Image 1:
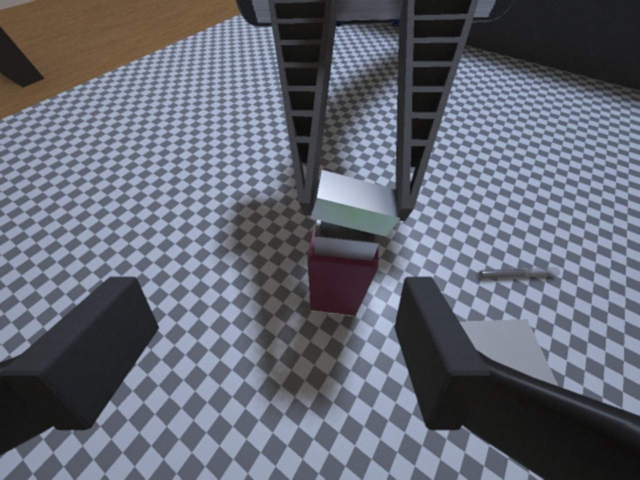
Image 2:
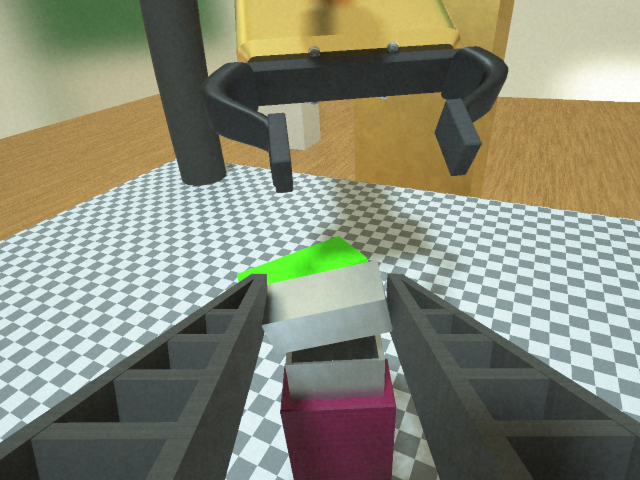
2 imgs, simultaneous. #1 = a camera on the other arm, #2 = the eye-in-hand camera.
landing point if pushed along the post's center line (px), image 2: (334, 348)
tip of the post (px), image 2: (334, 346)
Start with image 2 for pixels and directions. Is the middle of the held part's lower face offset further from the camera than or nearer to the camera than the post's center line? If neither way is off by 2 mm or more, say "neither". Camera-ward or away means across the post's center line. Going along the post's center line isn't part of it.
neither
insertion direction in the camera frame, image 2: [0.06, 0.84, 0.54]
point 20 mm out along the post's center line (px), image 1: (352, 202)
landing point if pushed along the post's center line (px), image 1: (347, 228)
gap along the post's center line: 11.4 mm
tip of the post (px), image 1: (347, 229)
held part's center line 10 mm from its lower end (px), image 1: (357, 199)
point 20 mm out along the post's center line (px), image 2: (331, 299)
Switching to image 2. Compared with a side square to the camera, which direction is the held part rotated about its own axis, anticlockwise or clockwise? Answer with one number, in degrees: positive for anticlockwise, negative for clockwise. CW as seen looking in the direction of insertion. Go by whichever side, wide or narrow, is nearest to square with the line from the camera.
-14
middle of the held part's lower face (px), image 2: (333, 322)
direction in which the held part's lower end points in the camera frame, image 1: [-0.23, 0.55, 0.81]
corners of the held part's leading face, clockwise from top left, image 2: (281, 313), (385, 291), (393, 332), (277, 355)
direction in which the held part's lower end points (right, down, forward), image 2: [0.26, 0.78, 0.57]
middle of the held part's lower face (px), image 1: (349, 213)
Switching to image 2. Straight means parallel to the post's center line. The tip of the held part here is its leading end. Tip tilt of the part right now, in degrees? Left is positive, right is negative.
-12°
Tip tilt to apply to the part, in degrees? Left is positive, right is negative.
+12°
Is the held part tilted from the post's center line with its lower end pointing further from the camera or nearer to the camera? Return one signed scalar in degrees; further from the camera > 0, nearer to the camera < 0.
3
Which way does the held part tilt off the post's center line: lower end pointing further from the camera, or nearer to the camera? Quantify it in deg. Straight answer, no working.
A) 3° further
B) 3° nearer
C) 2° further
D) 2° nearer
A
